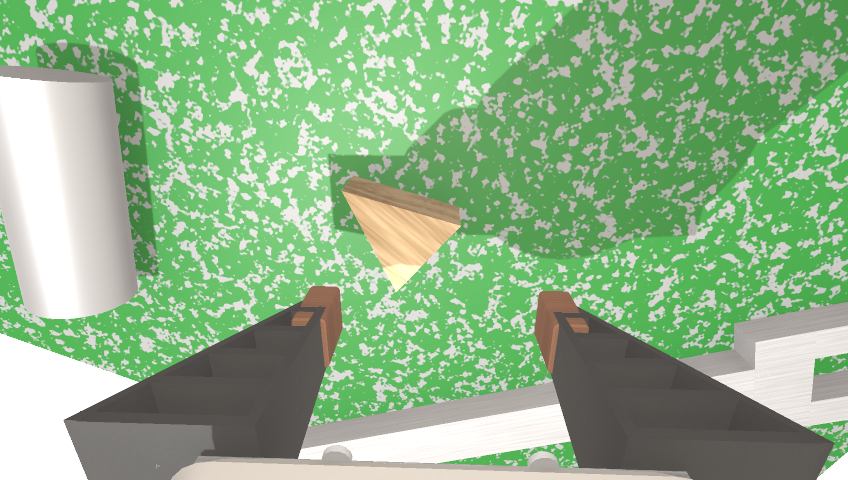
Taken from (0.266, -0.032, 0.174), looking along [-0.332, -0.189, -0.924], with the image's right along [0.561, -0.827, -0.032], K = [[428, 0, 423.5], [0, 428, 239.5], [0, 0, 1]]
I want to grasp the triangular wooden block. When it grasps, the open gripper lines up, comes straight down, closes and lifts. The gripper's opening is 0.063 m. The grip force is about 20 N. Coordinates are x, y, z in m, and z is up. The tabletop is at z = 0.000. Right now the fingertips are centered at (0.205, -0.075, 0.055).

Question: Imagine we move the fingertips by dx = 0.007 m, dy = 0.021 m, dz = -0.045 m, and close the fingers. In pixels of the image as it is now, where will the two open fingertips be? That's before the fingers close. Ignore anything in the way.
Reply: (329, 212) and (484, 215)

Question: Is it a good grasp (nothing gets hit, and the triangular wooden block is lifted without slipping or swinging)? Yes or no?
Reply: Yes

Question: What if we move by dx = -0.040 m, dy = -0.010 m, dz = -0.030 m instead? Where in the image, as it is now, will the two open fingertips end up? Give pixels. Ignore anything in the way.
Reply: (329, 348) and (478, 352)

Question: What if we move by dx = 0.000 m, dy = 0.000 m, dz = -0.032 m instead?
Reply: (358, 265) and (518, 268)
